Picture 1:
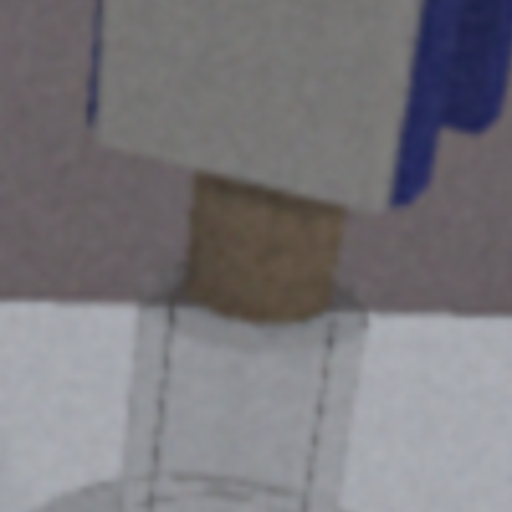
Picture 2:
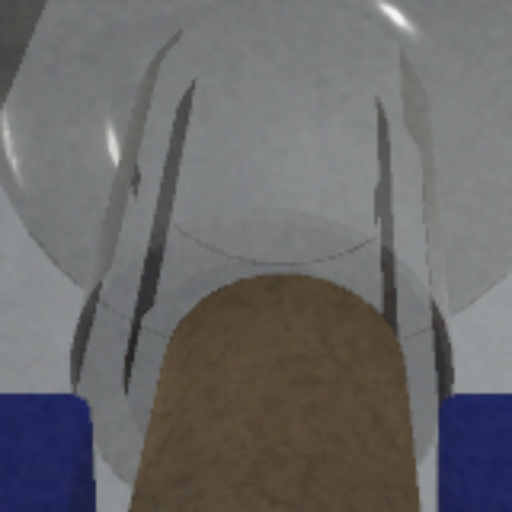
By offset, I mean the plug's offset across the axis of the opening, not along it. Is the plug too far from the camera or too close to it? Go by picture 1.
Too far from the camera, by 1.1 mm.
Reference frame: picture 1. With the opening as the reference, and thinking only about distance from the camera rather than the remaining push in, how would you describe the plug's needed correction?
Closer to the camera
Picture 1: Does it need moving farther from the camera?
No.
